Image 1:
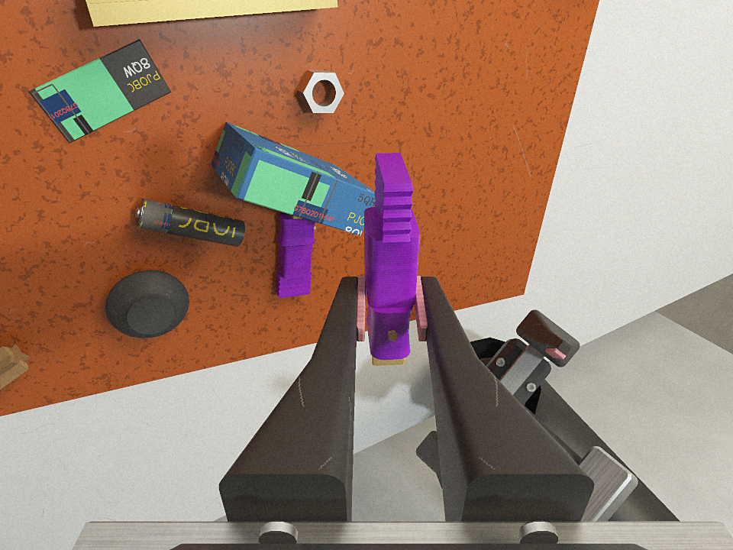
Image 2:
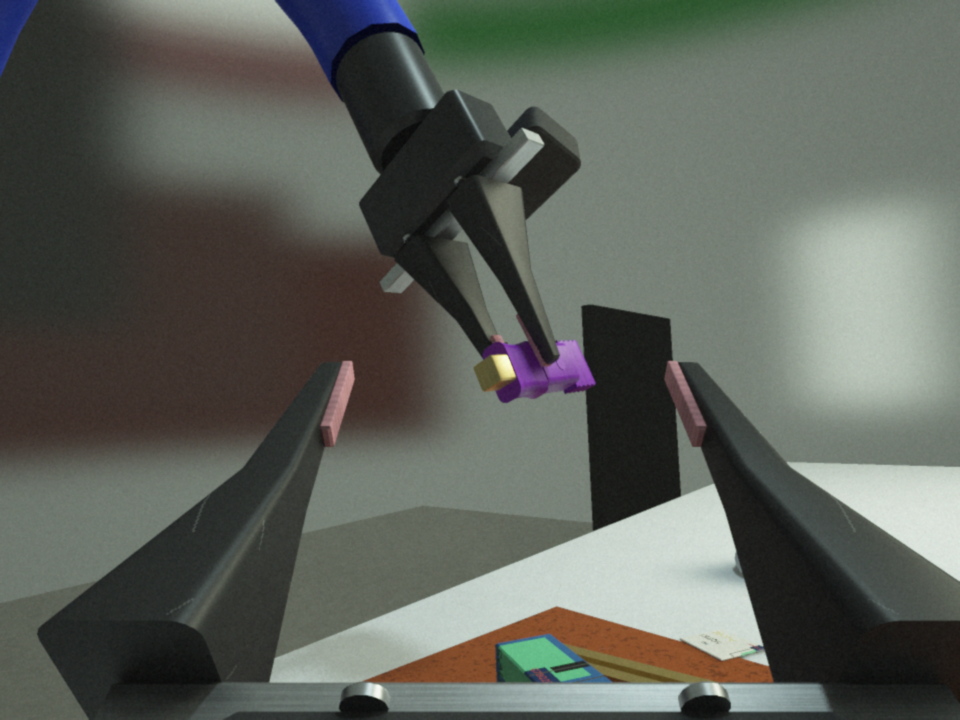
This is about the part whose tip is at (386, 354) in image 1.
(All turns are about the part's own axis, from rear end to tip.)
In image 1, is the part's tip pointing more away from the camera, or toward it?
away
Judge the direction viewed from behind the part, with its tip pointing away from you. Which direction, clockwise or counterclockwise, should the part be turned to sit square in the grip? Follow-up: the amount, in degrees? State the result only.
clockwise, 5°
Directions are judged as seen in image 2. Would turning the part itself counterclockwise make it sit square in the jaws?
yes
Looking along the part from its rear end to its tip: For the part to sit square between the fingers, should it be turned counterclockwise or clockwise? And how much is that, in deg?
clockwise, 5°
